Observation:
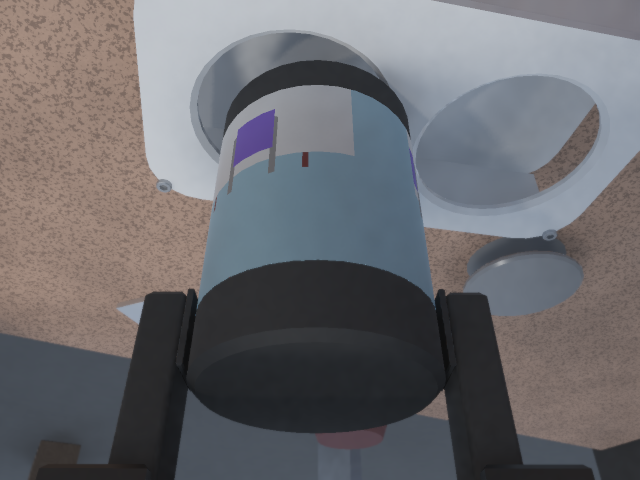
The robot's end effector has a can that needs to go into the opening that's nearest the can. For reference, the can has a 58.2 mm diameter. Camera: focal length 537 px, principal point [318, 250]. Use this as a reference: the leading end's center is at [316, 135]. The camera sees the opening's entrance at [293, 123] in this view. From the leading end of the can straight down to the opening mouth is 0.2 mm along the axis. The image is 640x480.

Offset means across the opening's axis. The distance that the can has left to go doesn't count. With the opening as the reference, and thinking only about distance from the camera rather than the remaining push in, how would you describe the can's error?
Further from the camera than the target
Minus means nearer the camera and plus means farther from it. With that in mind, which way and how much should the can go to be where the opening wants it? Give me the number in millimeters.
-4.8 mm
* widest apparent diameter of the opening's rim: 192 px
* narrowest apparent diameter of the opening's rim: 150 px
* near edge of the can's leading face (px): [320, 62]
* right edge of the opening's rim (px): [387, 125]
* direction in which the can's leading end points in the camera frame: [0.00, -0.81, 0.59]
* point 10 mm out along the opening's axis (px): [292, 145]
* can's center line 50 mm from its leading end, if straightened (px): [316, 264]
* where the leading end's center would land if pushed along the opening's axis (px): [316, 135]
